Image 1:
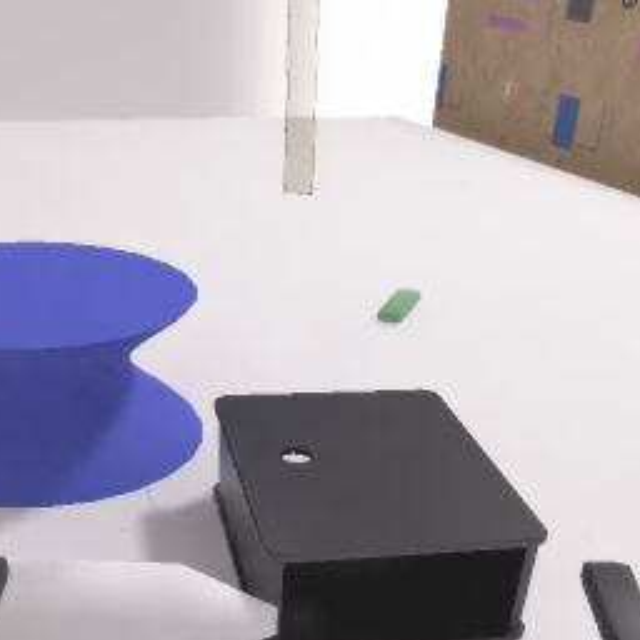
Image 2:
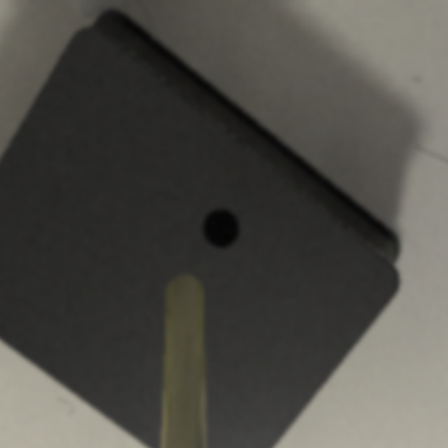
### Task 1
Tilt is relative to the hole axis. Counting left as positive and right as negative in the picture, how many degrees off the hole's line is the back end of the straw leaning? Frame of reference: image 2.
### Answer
-7°
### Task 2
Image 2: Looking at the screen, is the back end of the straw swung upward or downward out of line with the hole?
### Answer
downward
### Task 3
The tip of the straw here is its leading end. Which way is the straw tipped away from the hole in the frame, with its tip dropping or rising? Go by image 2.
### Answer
rising
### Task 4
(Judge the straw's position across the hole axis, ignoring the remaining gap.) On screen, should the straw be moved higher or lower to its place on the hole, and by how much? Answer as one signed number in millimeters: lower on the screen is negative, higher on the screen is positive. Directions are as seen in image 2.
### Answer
-4.6 mm
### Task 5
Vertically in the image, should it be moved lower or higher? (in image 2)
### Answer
Lower
